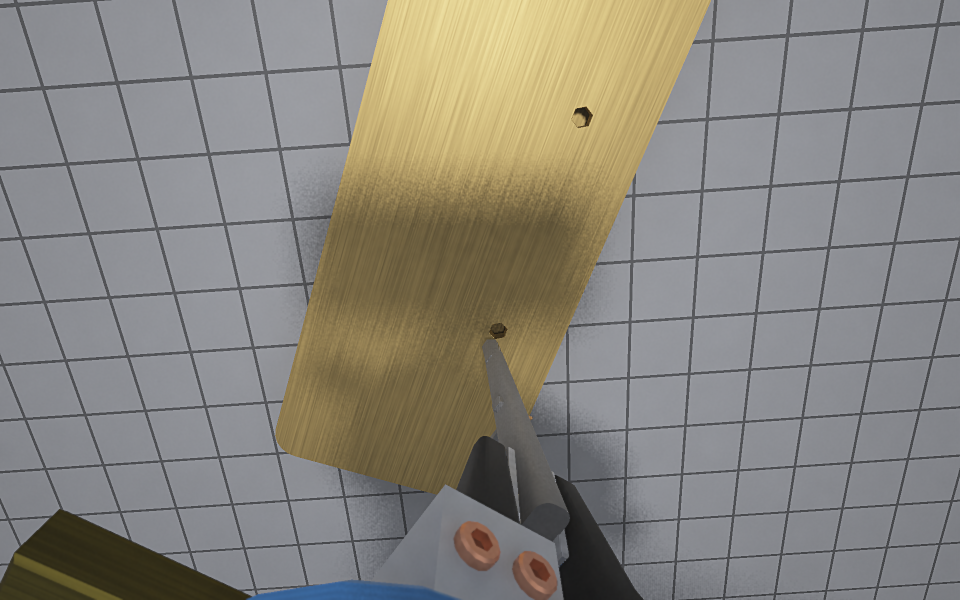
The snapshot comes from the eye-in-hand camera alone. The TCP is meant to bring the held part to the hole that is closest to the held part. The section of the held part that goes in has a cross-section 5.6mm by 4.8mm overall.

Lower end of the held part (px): [490, 346]
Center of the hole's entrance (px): [498, 331]
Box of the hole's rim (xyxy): [489, 323, 507, 338]
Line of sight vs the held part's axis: 26°
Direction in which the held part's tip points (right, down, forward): [-0.10, -0.33, 0.94]
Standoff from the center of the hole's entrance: 5 mm
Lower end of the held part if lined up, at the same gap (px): [499, 337]

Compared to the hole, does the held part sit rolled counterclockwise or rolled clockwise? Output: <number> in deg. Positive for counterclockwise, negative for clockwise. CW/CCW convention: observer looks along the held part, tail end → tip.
-14

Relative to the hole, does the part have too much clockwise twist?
Yes.

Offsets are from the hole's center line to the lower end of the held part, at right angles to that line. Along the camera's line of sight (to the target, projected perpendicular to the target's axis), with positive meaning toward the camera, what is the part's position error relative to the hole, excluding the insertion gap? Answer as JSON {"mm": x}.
{"mm": -3}

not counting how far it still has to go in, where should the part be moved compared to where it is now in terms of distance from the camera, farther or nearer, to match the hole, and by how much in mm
nearer, 3 mm

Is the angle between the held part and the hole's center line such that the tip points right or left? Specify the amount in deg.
Left, 5°

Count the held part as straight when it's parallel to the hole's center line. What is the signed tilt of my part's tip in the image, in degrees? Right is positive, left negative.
-5°

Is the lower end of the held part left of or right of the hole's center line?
Left

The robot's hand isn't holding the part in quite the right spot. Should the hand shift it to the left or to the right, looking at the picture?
It should shift it to the right.
